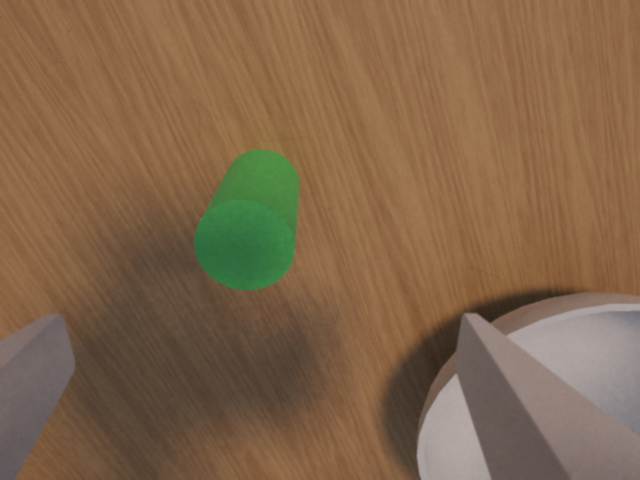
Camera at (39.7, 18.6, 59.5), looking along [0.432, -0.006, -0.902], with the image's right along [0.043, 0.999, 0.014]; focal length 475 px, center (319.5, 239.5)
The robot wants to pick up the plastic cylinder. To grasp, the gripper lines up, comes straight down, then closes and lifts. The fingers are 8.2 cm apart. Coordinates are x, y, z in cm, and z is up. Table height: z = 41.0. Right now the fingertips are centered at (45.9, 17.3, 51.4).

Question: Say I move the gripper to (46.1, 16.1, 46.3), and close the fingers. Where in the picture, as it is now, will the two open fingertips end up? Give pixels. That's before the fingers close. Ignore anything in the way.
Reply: (109, 245) and (375, 245)

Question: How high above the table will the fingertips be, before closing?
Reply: 5.3 cm

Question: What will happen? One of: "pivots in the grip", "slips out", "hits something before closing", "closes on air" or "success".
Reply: success

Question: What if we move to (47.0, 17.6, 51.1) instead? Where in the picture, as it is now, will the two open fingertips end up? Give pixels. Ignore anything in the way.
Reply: (102, 370) and (466, 369)

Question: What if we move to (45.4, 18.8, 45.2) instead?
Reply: (201, 205) and (454, 206)
